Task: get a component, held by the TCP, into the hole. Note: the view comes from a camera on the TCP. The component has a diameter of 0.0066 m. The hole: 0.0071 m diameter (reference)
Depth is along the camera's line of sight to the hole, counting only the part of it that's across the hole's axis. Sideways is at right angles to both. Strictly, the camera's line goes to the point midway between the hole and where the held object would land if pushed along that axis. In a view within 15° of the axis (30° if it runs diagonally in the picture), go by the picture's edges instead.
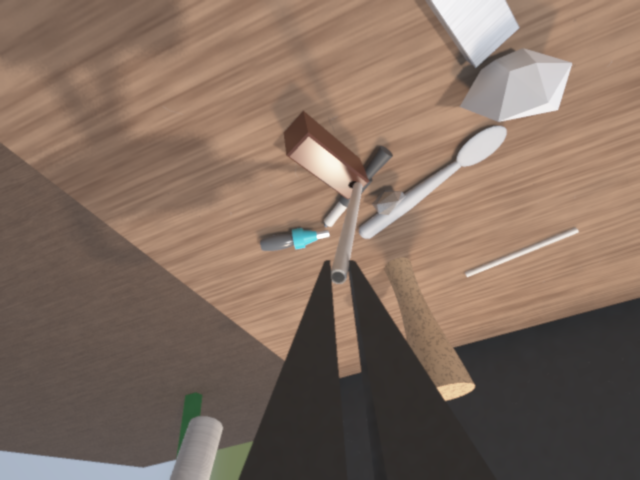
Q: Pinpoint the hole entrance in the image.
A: (352, 184)

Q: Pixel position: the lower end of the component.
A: (357, 186)

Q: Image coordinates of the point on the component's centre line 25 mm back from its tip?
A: (355, 196)

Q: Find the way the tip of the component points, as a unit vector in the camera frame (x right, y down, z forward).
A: [0.18, -0.41, 0.89]

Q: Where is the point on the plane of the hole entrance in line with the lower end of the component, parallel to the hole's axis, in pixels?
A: (357, 184)

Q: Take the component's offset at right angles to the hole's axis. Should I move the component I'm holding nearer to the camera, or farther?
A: I should move it nearer.

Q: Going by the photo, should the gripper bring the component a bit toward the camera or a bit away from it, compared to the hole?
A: A bit toward the camera, 1.6 mm.

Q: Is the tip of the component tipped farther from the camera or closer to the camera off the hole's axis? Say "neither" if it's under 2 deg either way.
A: farther

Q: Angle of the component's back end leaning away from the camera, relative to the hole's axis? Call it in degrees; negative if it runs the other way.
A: -27

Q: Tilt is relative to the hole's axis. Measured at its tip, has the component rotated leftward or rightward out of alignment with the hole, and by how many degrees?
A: Rightward, 9°

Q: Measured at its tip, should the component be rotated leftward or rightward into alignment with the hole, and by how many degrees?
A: Leftward, 9°
